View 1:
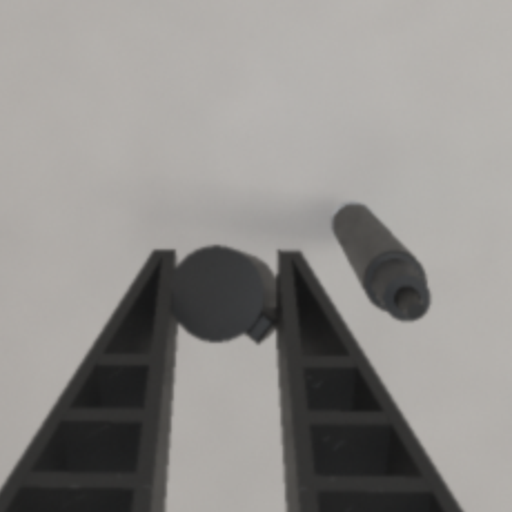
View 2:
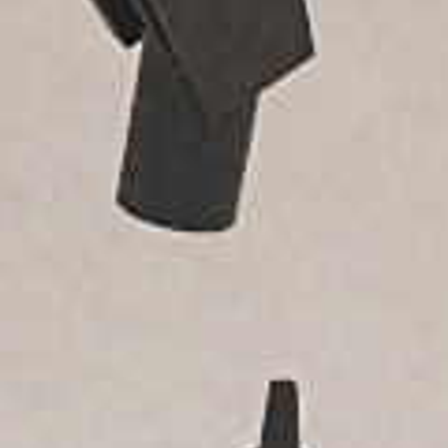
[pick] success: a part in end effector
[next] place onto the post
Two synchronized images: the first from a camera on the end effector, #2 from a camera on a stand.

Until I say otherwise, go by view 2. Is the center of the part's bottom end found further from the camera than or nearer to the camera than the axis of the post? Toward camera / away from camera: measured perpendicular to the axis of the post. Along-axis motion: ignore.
Further

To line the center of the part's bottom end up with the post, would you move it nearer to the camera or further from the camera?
Nearer

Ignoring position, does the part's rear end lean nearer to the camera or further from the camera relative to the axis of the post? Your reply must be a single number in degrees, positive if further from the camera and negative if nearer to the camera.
10

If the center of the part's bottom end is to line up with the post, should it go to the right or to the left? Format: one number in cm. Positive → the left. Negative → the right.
-1.32

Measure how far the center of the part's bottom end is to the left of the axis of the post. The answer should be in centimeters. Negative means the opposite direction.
1.32

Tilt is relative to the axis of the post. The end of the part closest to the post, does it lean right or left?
It leans left.

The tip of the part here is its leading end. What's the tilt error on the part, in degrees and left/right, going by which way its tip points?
7° left
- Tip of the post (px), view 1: (416, 311)
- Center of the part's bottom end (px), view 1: (240, 291)
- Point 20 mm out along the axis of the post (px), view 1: (436, 339)
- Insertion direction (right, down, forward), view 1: [0.06, -0.04, 1.00]
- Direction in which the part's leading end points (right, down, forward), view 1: [0.14, 0.16, 0.98]
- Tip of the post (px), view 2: (283, 385)
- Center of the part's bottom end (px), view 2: (175, 212)
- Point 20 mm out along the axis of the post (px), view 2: (294, 223)
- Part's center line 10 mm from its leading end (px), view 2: (190, 130)
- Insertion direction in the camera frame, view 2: [-0.11, 0.80, 0.59]
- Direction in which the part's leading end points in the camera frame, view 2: [-0.23, 0.88, 0.43]
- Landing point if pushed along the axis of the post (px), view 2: (174, 247)
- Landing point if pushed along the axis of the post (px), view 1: (240, 286)
